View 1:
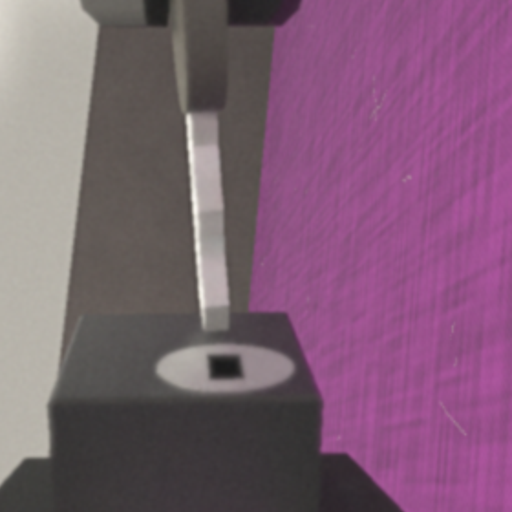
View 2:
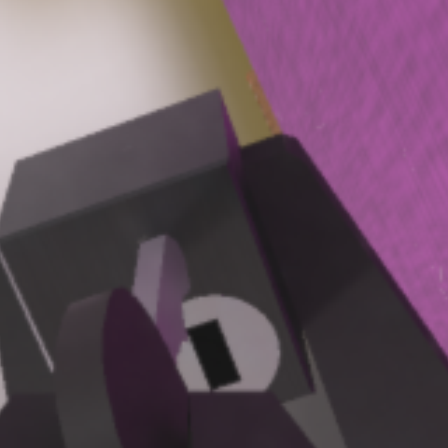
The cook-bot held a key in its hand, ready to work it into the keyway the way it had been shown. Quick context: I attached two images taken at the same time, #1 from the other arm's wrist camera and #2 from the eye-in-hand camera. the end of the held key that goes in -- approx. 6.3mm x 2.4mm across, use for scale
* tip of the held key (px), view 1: [215, 327]
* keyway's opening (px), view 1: [225, 366]
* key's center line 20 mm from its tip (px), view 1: [202, 123]
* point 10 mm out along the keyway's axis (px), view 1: [225, 257]
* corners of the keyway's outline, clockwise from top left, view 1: [206, 354], [240, 353], [245, 380], [208, 380]
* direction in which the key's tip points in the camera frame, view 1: [0.08, 0.92, 0.39]
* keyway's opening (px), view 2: [213, 354]
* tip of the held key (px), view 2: [168, 254]
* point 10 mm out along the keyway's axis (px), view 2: [218, 407]
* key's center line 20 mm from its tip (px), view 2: [156, 364]
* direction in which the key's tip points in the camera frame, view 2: [0.07, -0.44, 0.89]
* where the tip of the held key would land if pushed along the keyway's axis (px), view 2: [168, 253]
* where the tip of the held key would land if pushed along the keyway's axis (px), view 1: [215, 329]
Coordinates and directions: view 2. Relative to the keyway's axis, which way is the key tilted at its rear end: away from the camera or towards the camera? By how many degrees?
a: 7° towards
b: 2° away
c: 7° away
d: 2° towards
b
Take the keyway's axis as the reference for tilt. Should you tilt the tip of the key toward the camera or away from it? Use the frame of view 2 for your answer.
away
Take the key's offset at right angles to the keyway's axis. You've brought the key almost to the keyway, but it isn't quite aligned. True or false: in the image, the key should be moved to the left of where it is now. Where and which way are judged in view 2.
False
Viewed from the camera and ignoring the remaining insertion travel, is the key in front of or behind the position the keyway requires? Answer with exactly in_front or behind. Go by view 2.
in_front
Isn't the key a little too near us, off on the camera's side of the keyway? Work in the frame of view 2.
Yes
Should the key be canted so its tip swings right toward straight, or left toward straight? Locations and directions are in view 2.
Left
